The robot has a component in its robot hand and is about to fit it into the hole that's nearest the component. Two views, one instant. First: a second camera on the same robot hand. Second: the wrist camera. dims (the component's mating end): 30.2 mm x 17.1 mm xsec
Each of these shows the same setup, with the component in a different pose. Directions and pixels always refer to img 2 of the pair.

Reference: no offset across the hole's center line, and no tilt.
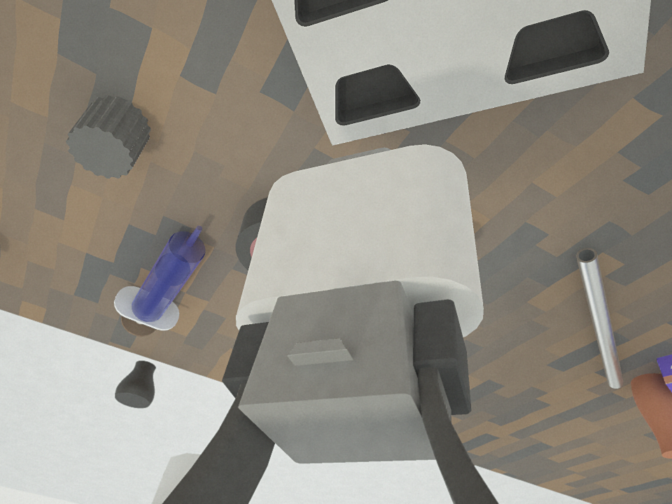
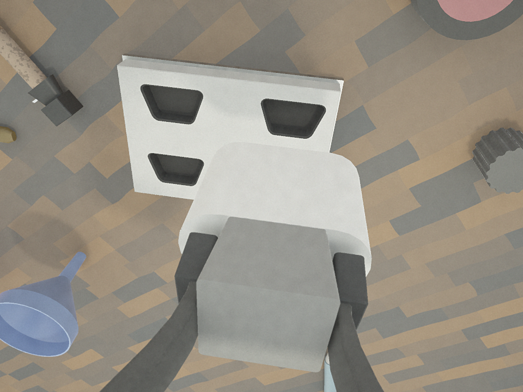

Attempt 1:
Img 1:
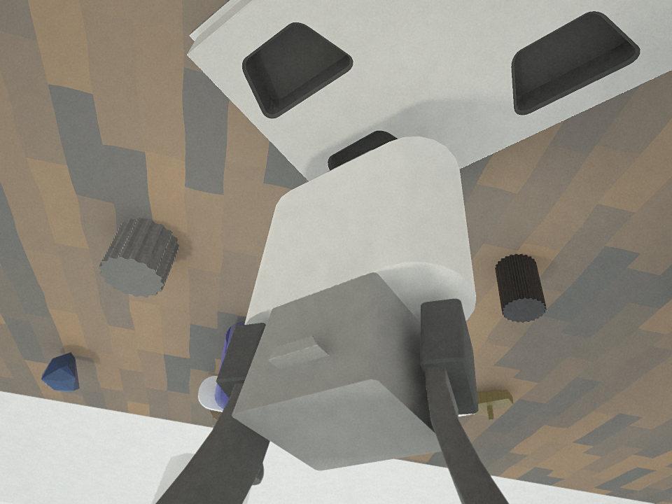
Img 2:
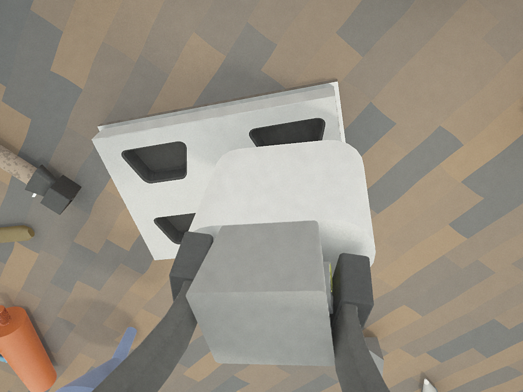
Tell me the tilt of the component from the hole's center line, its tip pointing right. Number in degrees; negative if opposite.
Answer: +1

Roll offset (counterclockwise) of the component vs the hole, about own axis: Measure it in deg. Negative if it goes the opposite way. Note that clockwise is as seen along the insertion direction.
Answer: -3

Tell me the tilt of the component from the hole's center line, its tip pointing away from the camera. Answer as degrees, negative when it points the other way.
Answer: -2

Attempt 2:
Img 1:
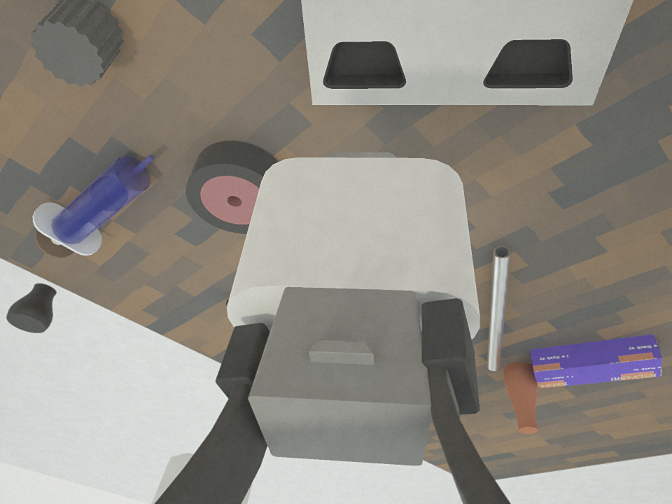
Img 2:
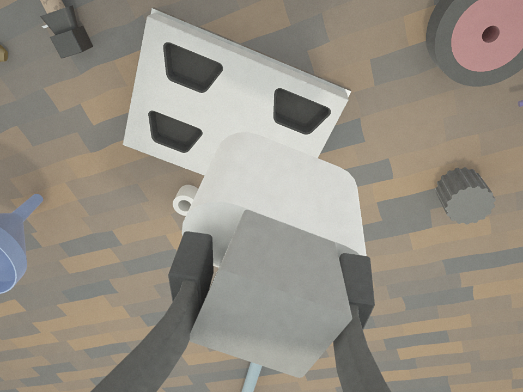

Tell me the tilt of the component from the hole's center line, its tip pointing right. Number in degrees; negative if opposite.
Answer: +1

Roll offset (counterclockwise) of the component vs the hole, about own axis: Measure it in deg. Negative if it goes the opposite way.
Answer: 0

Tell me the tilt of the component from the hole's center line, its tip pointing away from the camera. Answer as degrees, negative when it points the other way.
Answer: -2
